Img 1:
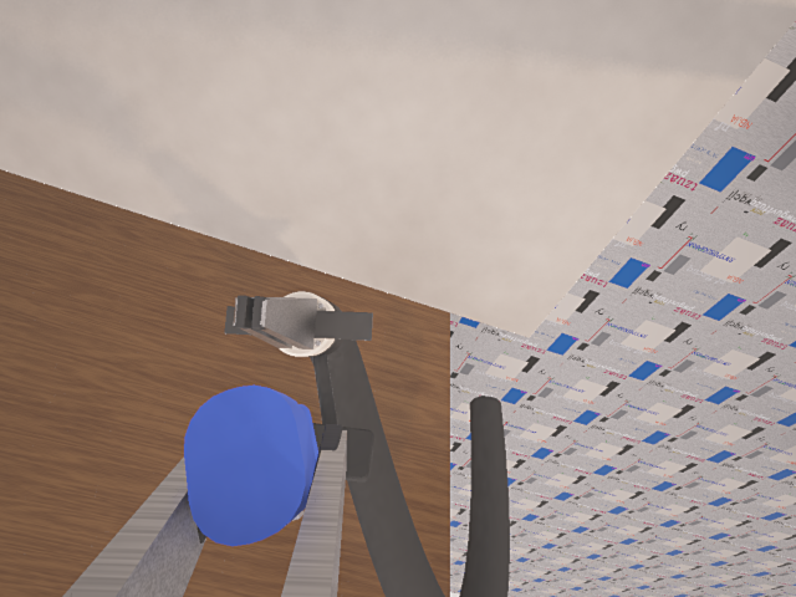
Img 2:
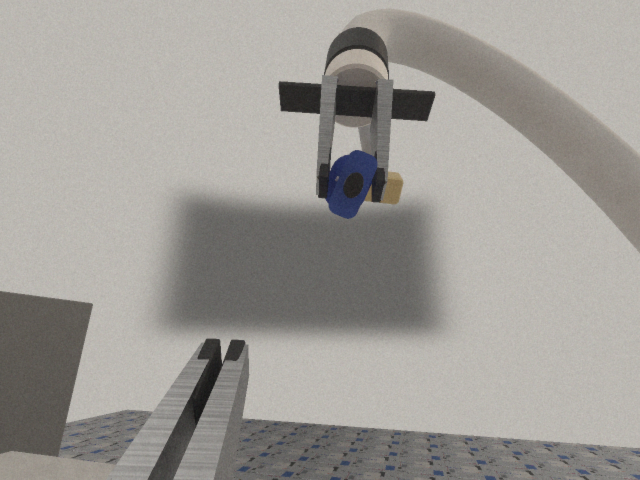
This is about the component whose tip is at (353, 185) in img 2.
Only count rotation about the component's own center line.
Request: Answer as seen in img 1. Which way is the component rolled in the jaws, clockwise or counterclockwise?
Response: Counterclockwise
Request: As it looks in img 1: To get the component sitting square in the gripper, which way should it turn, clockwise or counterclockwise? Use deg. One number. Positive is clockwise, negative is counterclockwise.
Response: 18
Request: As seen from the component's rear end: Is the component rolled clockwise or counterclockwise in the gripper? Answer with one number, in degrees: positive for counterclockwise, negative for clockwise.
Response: 18
